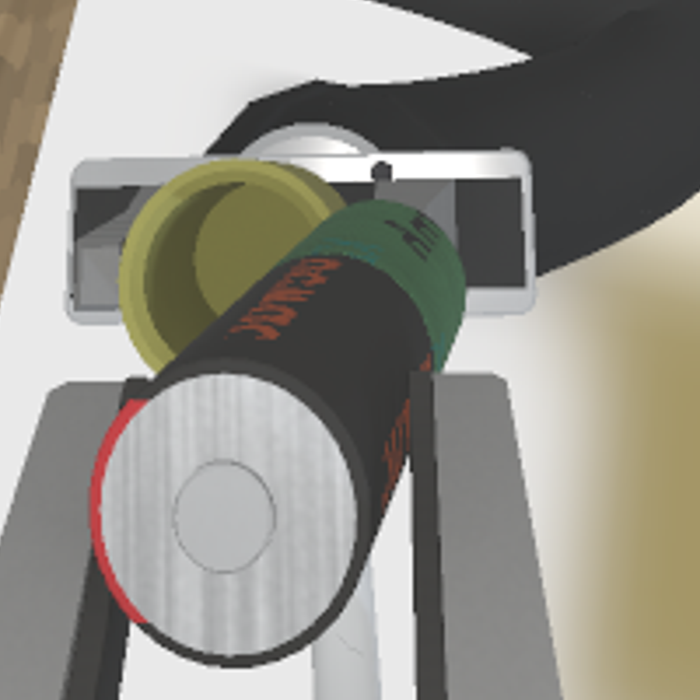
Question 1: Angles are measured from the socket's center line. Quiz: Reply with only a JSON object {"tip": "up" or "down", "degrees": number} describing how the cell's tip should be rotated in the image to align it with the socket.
{"tip": "down", "degrees": 8}
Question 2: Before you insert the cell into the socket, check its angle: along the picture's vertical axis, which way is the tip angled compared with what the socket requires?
Up
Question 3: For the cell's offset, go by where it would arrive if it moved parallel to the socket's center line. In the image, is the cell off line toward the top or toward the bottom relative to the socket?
Toward the bottom
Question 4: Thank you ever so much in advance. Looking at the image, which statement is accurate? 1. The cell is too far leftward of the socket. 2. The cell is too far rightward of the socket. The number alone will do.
2
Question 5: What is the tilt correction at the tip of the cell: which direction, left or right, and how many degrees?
Left, 8°
